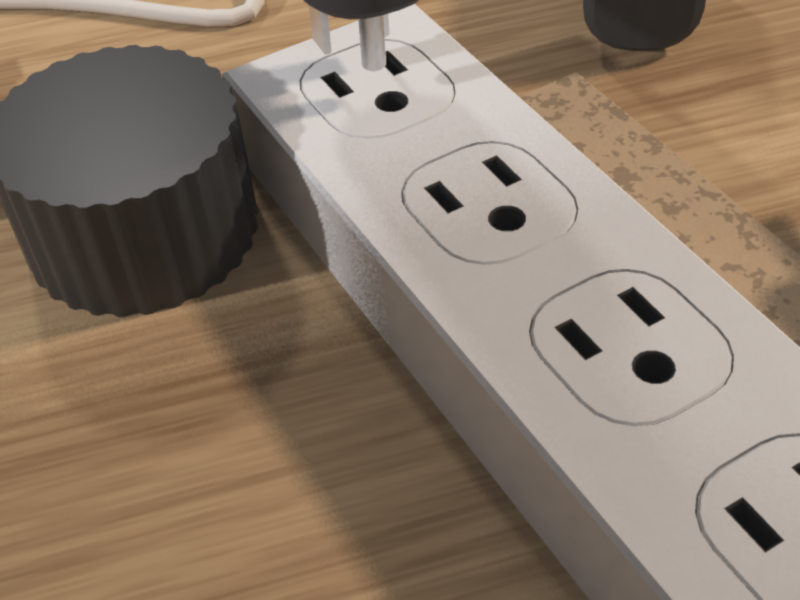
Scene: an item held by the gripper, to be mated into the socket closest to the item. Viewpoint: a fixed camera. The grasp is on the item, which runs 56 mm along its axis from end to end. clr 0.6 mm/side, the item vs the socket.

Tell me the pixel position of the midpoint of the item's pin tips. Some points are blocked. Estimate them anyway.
(361, 51)
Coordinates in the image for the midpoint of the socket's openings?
(376, 86)
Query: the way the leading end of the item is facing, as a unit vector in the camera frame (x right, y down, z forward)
[0.04, 0.70, 0.72]
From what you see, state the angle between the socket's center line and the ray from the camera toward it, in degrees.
53
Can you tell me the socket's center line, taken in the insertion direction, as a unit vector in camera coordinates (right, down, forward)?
[0.05, 0.67, 0.74]
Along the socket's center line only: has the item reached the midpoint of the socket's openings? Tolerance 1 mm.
No
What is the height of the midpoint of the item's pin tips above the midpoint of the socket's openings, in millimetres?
7
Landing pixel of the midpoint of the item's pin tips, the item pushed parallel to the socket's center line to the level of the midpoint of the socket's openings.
(364, 80)
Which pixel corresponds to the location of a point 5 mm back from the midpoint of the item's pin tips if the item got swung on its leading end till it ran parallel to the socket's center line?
(359, 29)
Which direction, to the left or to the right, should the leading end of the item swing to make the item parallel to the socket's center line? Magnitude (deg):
1° right
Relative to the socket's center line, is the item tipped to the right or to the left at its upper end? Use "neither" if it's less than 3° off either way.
neither
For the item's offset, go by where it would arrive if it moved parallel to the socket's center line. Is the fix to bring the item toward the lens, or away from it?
Toward the lens, 2 mm.
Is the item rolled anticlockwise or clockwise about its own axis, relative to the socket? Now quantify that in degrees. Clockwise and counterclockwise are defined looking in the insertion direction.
5° clockwise
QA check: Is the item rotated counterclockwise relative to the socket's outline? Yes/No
No
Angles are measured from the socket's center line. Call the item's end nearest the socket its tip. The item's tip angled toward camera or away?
toward
